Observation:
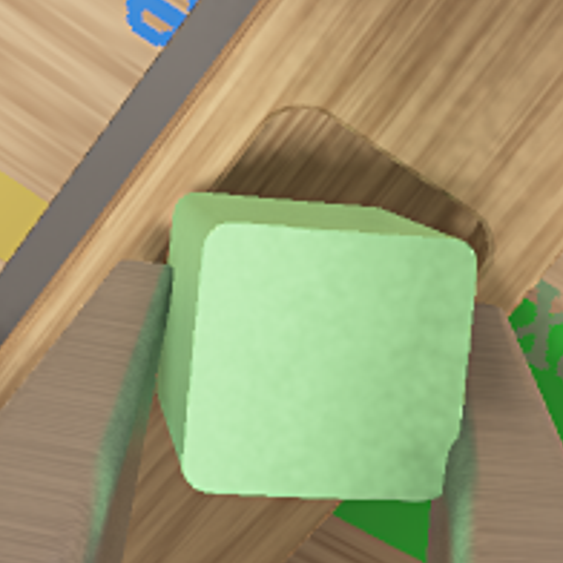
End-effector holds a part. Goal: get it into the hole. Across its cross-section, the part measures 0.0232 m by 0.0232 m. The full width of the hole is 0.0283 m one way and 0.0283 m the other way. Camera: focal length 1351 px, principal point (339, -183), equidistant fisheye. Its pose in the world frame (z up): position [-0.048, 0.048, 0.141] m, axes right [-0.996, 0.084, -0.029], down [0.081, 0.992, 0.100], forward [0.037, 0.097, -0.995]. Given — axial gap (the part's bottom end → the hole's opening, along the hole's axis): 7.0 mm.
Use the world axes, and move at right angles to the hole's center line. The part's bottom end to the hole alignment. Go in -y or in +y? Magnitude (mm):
-y, 1.5 mm

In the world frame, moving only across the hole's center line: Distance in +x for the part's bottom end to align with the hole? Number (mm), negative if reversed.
-4.6

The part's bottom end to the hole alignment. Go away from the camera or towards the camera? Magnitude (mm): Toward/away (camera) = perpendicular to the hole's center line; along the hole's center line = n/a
Towards, 2.4 mm

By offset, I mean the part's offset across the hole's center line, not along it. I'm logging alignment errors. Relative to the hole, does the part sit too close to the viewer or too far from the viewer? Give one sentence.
It sits too far from the viewer.

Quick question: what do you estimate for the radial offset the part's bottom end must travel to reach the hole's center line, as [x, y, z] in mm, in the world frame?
[-4.6, -1.5, 0.0]

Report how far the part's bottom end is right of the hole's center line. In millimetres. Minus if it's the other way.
-4.2

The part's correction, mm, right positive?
4.2 mm

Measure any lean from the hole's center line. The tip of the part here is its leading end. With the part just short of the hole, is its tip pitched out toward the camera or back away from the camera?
Back away from the camera

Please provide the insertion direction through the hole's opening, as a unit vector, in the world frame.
[0.00, 0.00, -1.00]

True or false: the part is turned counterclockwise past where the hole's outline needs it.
True

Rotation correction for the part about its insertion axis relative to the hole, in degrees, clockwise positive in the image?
+29

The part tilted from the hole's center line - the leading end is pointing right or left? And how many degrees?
Left, 11 degrees

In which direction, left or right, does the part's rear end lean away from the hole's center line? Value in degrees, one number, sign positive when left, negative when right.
-11

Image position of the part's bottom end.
(276, 309)

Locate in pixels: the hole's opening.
(322, 266)

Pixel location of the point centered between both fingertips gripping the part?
(309, 295)

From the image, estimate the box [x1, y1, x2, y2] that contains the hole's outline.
[141, 92, 507, 421]

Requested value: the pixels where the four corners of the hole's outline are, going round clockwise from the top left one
(291, 92), (507, 239), (351, 421), (141, 286)

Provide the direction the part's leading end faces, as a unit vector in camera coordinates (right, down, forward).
[-0.20, 0.19, 0.96]

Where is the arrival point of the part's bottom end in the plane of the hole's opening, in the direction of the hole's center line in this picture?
(281, 281)

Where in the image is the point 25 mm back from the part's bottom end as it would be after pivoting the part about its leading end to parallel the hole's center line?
(255, 435)
